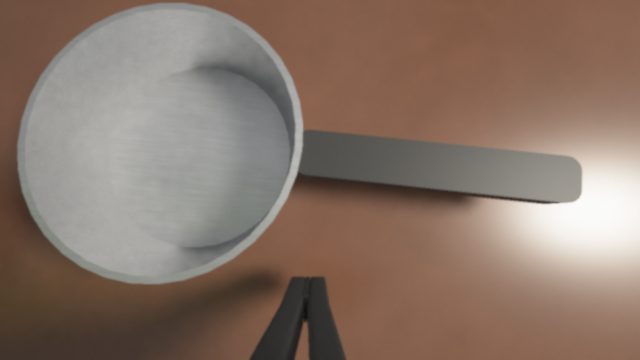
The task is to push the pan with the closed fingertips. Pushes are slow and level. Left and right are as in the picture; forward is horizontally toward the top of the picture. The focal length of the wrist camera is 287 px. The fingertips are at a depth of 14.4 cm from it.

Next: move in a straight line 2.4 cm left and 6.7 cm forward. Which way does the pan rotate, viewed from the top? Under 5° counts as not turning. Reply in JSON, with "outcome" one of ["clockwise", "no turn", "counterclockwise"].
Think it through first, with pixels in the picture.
The push goes from (308, 288) to (263, 158).
In the picture, it goes mostly up.
The center of mass is at (206, 150). Projected to the push's height, it's at (199, 147).
The push's line passes right of the center of mass.
Pushing up, right of the center of mass, turns it counterclockwise.
Answer: {"outcome": "counterclockwise"}
